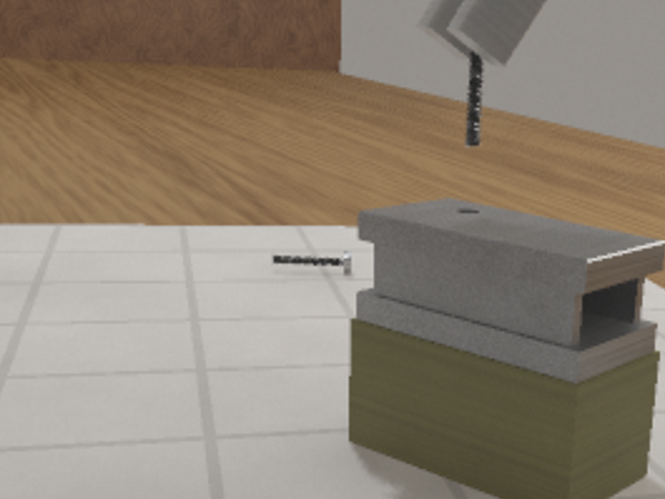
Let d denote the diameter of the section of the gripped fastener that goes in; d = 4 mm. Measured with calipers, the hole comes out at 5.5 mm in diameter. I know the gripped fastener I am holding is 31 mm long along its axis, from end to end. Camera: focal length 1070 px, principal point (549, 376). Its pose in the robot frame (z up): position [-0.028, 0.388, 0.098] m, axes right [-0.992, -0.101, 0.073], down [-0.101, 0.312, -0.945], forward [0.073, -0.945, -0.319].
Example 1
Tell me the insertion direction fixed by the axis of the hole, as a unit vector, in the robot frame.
[0.00, 0.00, -1.00]

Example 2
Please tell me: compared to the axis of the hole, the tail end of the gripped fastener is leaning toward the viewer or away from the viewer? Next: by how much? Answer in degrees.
Hard to tell from this view: somewhere between 24° toward and 12° away. A closer look or another angle would help.

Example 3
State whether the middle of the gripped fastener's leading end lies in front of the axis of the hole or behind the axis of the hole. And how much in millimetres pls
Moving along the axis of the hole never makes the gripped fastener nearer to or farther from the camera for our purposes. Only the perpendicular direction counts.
Unclear from this view: somewhere between 5.0 mm in front and 10.0 mm behind. A closer look or another angle would help.

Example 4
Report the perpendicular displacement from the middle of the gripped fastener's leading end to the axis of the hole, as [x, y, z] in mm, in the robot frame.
[0.3, -0.5, 0.0]

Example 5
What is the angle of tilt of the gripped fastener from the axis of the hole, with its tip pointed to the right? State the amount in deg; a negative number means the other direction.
0
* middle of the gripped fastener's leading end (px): (472, 146)
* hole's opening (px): (468, 211)
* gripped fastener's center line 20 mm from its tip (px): (476, 59)
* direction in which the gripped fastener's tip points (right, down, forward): [-0.07, 0.94, 0.32]
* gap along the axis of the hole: 15.9 mm
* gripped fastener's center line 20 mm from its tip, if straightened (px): (476, 59)
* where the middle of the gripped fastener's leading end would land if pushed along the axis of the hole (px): (469, 211)
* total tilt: 0°
